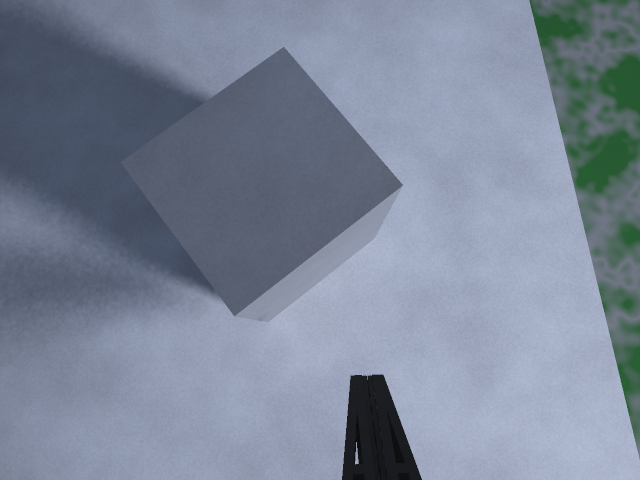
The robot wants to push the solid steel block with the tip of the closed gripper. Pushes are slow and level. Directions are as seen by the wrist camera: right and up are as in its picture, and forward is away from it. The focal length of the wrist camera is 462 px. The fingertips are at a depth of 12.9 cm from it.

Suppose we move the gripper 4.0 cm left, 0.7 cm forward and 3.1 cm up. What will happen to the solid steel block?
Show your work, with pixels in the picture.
The push goes from [366, 387] to [229, 274].
In the picture, it goes mostly left.
The center of mass is at [274, 208]. Projected to the push's height, it's at [272, 202].
The push's line passes below the center of mass.
Pushing left, below the center of mass, turns it clockwise.
Answer: It slides, and turns clockwise by about 25° (seen from above).

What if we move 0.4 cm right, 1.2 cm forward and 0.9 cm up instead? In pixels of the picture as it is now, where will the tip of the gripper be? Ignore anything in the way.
[375, 344]

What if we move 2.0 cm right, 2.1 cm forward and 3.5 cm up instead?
[421, 259]
